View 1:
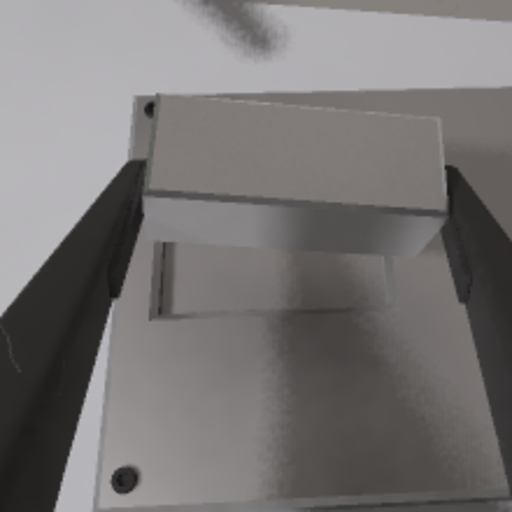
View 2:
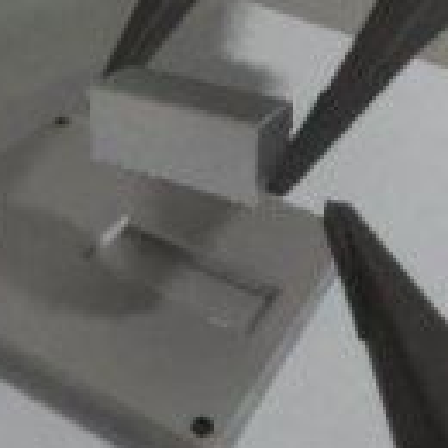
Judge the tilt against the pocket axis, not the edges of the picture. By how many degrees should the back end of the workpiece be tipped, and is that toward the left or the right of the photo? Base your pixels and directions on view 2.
5°, toward the right.
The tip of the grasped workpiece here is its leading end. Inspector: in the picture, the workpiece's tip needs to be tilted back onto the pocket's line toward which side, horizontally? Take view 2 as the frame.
Left
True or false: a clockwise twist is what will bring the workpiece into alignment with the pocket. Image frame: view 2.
False
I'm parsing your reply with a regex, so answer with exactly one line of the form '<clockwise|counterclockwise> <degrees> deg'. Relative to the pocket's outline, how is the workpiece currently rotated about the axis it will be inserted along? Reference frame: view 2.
clockwise 3 deg
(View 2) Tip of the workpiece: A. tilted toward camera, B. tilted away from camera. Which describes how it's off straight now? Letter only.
A
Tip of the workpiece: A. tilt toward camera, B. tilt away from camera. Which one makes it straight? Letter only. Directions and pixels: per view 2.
B
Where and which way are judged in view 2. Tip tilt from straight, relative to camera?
7° toward the camera.
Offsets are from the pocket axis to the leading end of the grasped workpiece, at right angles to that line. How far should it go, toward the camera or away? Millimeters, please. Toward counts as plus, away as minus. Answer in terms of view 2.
+2.3 mm
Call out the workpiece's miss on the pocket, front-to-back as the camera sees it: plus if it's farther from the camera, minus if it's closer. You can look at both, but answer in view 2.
+2.3 mm
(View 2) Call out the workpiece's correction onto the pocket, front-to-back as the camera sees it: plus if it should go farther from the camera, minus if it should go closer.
-2.3 mm
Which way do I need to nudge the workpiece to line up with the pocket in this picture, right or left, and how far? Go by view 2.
Right, 1.4 mm
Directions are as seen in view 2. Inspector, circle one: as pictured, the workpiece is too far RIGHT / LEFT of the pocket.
Left
